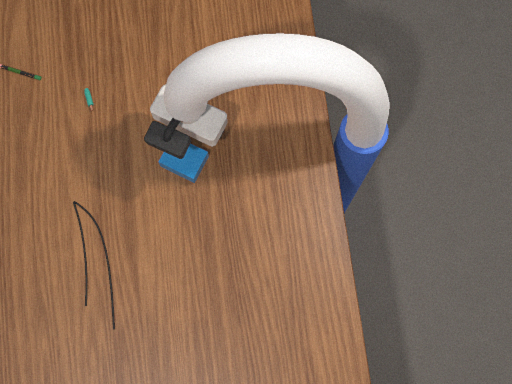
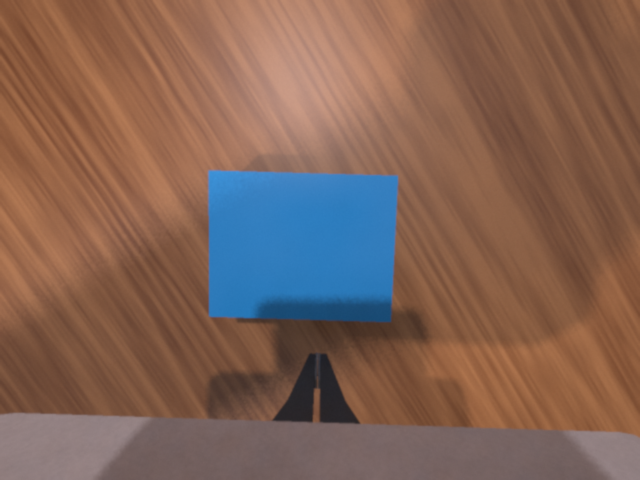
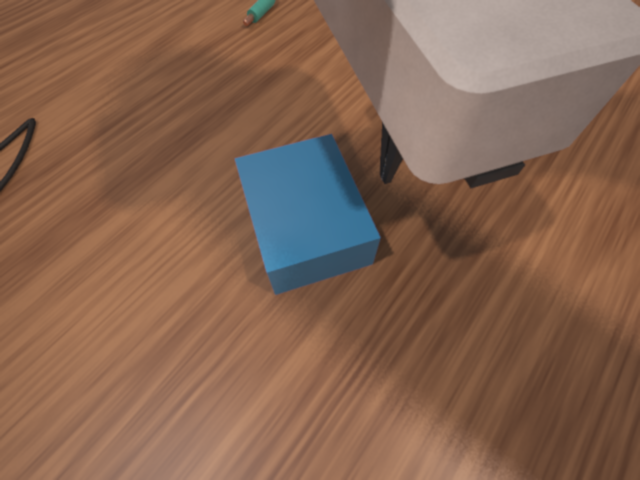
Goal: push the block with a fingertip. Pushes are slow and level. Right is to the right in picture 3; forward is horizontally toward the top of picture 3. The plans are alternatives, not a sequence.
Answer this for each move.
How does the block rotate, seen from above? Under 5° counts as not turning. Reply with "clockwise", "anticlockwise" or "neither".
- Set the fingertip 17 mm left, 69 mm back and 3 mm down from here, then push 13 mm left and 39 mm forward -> anticlockwise
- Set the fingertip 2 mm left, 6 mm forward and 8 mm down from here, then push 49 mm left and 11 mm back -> anticlockwise
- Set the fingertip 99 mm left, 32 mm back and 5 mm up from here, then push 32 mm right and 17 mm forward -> clockwise
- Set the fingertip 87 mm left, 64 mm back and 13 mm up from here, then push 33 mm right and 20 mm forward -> anticlockwise
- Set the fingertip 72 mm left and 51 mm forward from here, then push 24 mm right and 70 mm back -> neither
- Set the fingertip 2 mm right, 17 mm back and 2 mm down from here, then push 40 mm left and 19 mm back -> clockwise
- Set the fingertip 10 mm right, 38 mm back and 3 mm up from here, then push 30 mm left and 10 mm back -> clockwise
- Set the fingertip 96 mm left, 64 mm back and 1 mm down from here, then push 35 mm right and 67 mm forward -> clockwise
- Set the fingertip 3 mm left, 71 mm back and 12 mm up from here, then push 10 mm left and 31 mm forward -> anticlockwise
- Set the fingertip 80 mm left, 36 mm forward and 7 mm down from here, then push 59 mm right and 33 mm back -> clockwise
